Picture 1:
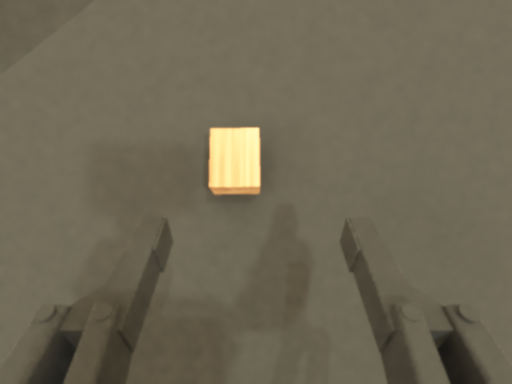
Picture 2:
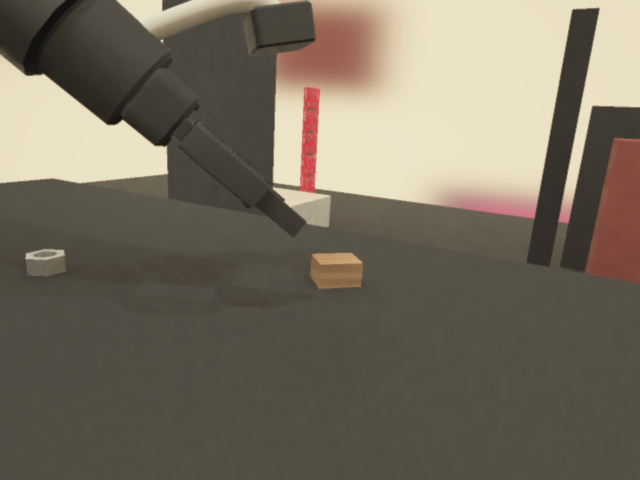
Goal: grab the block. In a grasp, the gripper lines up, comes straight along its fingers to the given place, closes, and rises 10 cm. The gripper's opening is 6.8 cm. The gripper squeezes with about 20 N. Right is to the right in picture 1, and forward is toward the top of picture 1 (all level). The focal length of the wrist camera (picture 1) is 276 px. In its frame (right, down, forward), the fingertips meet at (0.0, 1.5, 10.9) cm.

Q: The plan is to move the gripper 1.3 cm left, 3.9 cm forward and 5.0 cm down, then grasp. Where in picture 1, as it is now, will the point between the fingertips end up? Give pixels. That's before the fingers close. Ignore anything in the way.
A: (235, 170)

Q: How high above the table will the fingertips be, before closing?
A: 0.7 cm

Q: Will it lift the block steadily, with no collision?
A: Yes.
